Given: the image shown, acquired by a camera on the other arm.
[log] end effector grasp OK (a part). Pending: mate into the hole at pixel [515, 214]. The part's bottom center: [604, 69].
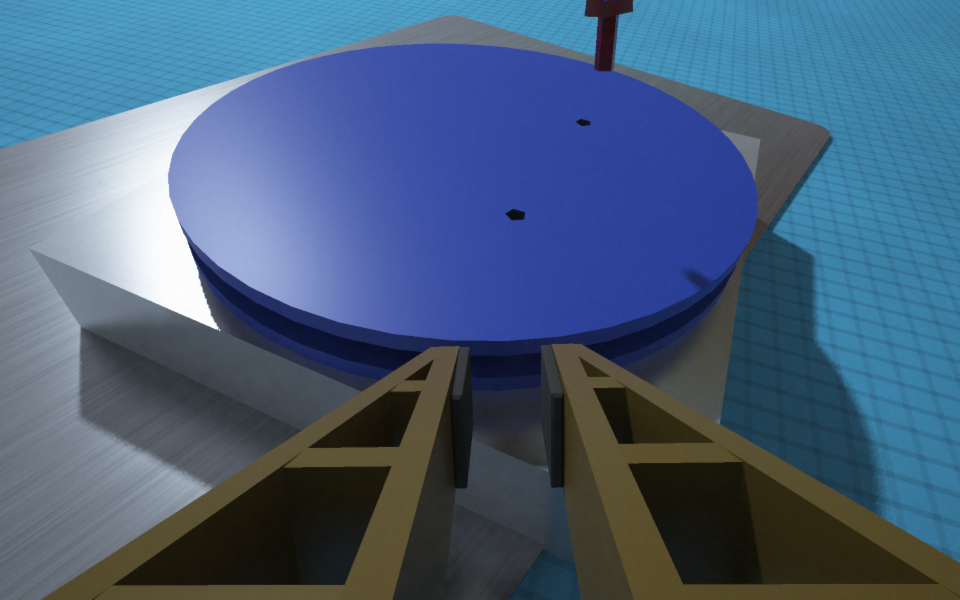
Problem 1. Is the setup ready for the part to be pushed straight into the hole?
Not yet. Tilt the part's top 7° right and 9° toward the camera, pivoting on its bottom. Roll it 18° counterclockwise, as seen from its top. Shift the part 1.36 cm left and 1.49 cm toward the camera. Then push it straight in.
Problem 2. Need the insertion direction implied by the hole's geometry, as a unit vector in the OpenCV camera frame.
[-0.05, 0.73, 0.69]
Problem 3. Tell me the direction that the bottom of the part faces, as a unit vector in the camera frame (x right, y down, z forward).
[0.04, 0.83, 0.55]
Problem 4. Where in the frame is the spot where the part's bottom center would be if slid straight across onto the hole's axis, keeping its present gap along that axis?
[531, 89]
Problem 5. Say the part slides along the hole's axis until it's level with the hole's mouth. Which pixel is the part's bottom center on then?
[579, 189]
